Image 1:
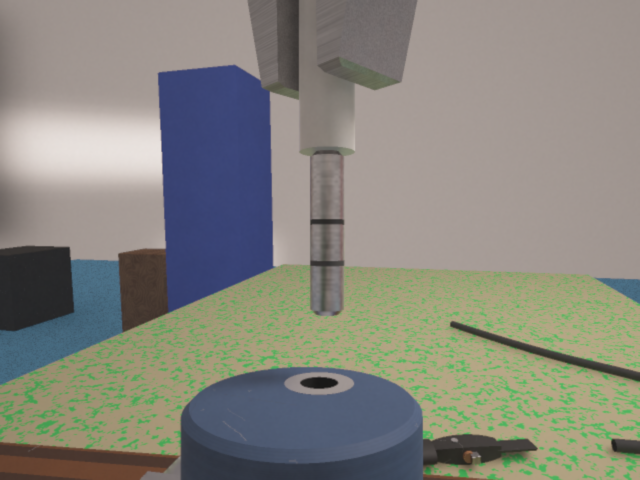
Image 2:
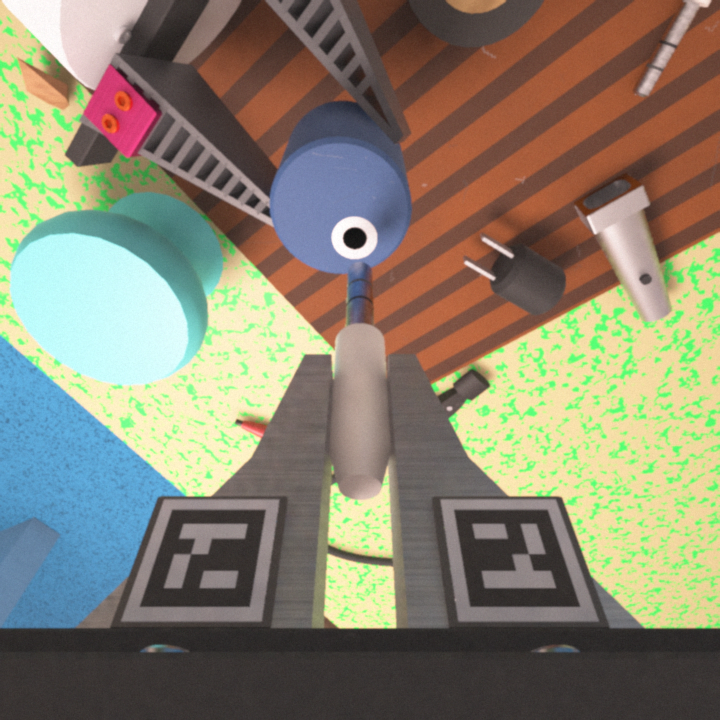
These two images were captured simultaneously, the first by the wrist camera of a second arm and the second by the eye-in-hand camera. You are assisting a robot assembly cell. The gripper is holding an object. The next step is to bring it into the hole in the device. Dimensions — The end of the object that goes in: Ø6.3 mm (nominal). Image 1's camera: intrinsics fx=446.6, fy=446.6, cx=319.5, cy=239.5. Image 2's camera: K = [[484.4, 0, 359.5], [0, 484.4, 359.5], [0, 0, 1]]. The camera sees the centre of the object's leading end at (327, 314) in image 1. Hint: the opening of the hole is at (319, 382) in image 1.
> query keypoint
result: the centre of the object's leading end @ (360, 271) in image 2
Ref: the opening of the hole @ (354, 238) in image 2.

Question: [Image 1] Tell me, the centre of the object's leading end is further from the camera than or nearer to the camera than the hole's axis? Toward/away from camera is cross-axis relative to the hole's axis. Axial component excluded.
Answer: Further
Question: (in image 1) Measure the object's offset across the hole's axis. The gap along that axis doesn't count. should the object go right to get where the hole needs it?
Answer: no
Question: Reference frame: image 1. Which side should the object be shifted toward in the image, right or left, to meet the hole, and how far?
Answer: Left, 1 mm
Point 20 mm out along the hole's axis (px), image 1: (319, 270)
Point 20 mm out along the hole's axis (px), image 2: (354, 276)
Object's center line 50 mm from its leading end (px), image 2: (360, 411)
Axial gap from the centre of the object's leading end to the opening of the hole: 12 mm
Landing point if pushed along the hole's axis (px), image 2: (360, 249)
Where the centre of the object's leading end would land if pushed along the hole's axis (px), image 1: (327, 377)
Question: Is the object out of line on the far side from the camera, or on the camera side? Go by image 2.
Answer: On the far side from the camera, 3 mm.
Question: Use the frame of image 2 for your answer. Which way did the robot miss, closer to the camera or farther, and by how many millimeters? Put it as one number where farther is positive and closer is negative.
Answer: +3 mm
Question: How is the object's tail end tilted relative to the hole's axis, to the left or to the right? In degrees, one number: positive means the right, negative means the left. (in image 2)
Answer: 0.0
